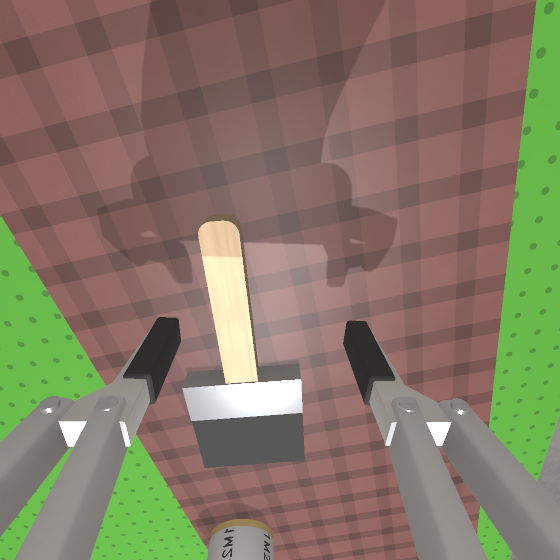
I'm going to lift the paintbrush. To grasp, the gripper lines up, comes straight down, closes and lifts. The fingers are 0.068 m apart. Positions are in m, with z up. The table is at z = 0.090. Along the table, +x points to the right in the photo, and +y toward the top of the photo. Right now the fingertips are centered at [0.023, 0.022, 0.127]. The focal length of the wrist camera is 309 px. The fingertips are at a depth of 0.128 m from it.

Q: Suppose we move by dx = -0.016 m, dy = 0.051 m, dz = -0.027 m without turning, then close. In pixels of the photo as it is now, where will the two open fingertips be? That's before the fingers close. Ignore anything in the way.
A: [142, 189] and [304, 196]

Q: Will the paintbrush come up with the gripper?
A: No.
